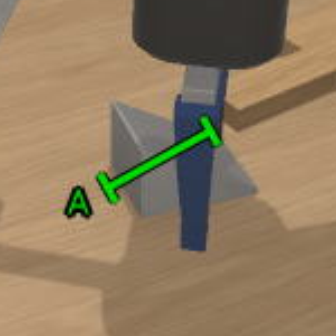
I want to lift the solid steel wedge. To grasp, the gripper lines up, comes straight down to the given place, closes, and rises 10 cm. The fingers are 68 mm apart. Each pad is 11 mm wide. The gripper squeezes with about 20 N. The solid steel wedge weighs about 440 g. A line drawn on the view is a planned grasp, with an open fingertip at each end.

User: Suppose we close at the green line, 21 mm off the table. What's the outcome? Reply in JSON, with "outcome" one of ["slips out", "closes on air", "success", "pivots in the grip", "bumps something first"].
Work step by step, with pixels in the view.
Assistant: Open fingertips: (107, 188) and (210, 131)
Way in: clear.
The fingers overlap it by 17 mm from their tips.
They meet a corner or a slope.
That's too steep for friction to hold.
Answer: {"outcome": "slips out"}
